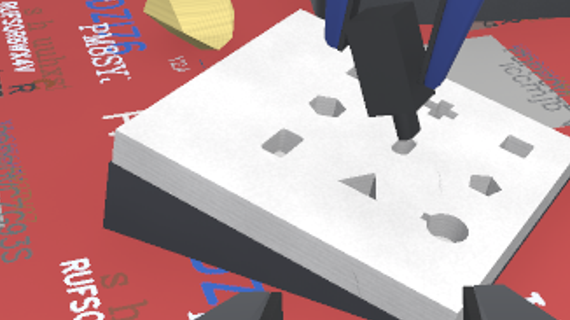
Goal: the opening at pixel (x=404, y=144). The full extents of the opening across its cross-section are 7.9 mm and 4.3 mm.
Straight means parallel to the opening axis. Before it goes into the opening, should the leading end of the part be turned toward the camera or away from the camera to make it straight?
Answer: away
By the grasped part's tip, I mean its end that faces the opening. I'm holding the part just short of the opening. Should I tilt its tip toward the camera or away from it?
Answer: Away from the camera.
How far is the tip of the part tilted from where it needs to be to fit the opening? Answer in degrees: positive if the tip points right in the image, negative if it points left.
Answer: +28.8°
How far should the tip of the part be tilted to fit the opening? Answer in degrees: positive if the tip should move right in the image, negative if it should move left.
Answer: -28.8°
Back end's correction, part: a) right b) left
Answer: a
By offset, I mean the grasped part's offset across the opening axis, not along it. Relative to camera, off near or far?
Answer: Near
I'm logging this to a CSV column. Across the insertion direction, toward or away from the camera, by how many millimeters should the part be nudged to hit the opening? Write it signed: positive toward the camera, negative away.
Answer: -26
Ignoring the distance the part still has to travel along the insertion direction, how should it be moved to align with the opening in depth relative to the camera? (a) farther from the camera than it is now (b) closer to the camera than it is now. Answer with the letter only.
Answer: a
